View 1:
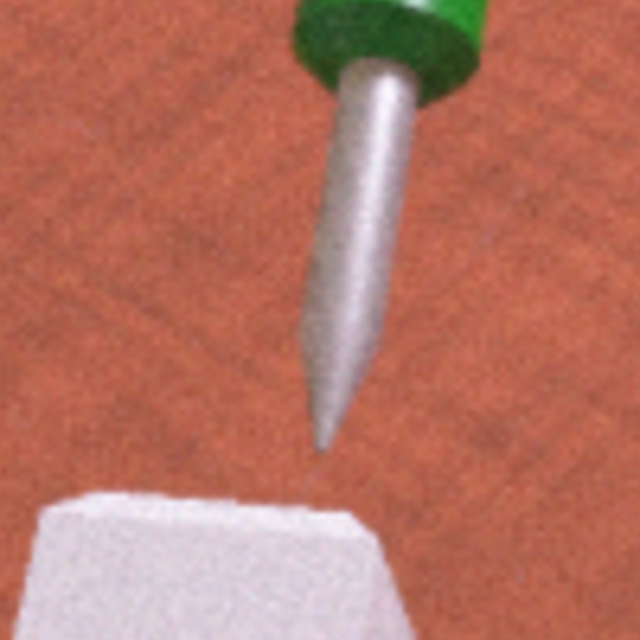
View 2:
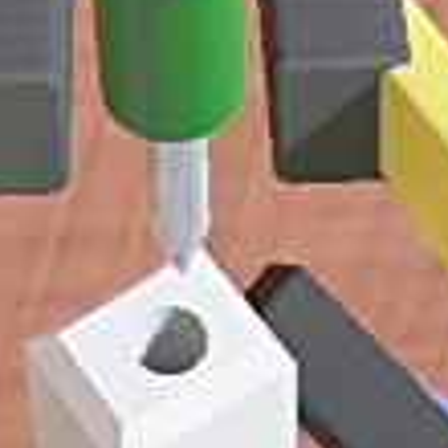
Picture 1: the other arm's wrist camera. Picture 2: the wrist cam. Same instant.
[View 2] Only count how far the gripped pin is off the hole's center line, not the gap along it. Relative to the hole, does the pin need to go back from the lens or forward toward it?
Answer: Forward toward the lens, 2.9 mm.
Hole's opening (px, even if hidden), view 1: (252, 537)
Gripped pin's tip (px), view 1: (320, 451)
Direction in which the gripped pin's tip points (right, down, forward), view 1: [-0.19, 0.89, -0.42]
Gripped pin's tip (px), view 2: (182, 272)
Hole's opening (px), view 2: (169, 340)
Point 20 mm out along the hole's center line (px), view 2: (162, 213)
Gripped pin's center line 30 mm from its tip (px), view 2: (172, 70)
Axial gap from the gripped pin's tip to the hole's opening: 6.6 mm
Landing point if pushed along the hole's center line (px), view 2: (184, 312)
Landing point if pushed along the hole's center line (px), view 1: (303, 552)

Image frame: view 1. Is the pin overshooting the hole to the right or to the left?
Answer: right

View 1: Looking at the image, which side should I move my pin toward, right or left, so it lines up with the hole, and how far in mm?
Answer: Left, 3.1 mm
